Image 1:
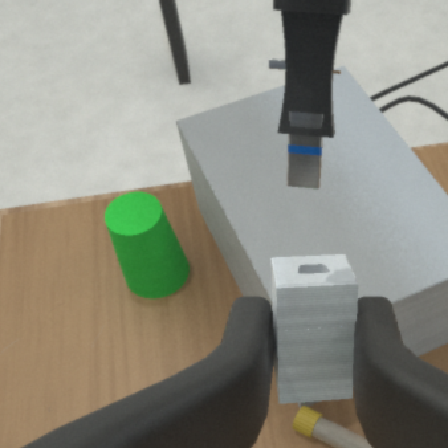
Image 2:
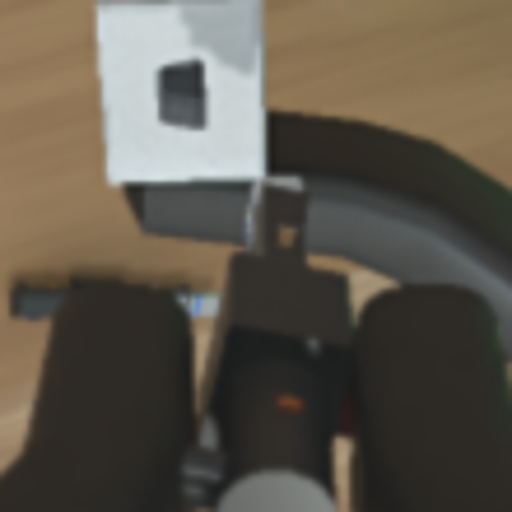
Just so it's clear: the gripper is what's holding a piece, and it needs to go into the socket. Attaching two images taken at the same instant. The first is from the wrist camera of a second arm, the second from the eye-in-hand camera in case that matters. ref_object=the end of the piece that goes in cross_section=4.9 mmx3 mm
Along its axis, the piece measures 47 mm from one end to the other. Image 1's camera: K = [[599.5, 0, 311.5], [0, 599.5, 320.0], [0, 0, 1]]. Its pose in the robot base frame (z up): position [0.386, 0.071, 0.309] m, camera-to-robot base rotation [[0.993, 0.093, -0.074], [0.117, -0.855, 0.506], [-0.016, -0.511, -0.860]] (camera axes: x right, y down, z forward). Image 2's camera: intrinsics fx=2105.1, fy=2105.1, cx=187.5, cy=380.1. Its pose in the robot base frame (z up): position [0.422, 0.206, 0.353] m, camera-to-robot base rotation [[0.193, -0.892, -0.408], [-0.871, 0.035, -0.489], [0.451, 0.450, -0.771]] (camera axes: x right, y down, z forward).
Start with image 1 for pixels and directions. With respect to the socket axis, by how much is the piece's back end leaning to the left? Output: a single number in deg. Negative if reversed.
-3
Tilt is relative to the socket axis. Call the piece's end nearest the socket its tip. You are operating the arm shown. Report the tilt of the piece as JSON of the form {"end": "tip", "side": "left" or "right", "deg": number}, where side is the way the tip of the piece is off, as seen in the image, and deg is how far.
{"end": "tip", "side": "left", "deg": 3}
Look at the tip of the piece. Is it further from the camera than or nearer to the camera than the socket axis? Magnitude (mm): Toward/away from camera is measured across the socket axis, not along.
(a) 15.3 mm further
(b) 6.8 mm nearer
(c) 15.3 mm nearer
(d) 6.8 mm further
b
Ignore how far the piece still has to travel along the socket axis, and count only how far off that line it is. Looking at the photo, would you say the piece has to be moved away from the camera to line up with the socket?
Yes
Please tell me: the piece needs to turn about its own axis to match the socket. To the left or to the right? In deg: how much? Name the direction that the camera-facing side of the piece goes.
right, 15°
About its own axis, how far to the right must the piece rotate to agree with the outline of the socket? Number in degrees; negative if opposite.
15
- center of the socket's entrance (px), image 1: (313,268)
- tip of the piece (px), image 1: (304,184)
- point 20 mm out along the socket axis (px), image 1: (314,151)
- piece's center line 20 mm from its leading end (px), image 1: (311,35)
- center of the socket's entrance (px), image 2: (181,95)
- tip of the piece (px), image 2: (272,207)
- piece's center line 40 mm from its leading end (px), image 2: (273,472)
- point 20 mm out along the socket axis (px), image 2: (169,193)
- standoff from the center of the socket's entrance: 16.9 mm
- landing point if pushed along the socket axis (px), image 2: (272,123)
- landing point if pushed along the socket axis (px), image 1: (303,286)
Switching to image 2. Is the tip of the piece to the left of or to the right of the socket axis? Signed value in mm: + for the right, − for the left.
6.8
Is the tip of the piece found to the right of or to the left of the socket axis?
right
